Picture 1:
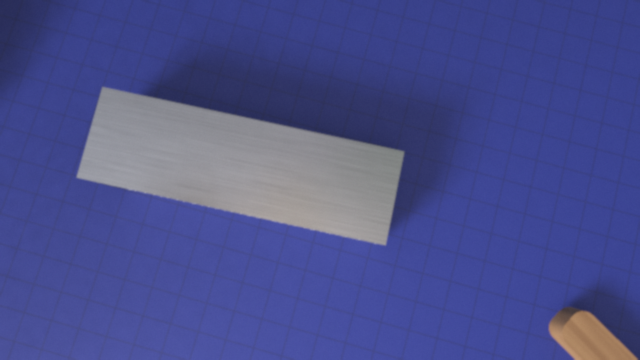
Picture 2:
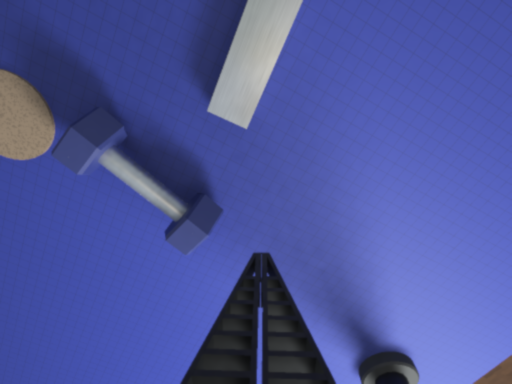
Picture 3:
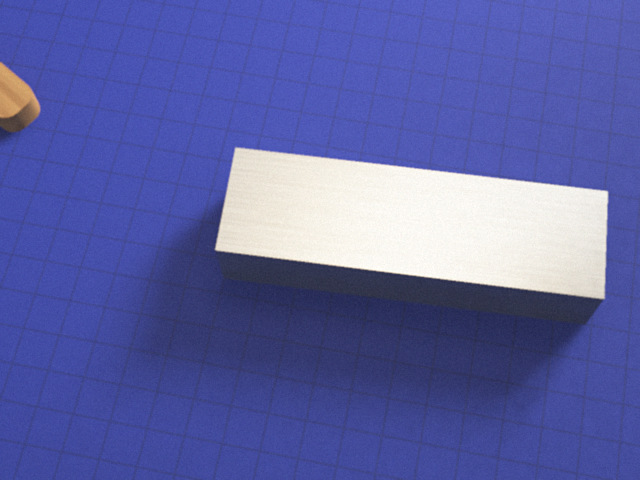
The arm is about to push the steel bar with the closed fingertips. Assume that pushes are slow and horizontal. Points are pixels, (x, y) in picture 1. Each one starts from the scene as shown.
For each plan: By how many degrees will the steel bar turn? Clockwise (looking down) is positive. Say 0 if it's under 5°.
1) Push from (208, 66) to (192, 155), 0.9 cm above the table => -21
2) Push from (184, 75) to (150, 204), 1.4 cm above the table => -38
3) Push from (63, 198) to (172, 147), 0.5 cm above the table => 12
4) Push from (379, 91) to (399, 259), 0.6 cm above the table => 24
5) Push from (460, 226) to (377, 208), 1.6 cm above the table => 0
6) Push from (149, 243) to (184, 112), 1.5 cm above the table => 35
